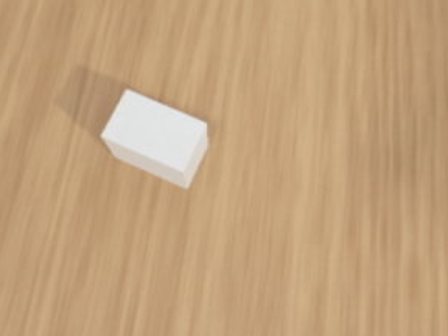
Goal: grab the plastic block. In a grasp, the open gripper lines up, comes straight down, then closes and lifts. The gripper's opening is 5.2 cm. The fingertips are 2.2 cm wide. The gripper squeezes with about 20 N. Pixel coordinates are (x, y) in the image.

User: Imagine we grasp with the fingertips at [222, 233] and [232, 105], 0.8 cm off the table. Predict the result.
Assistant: It slips out as the fingers close.
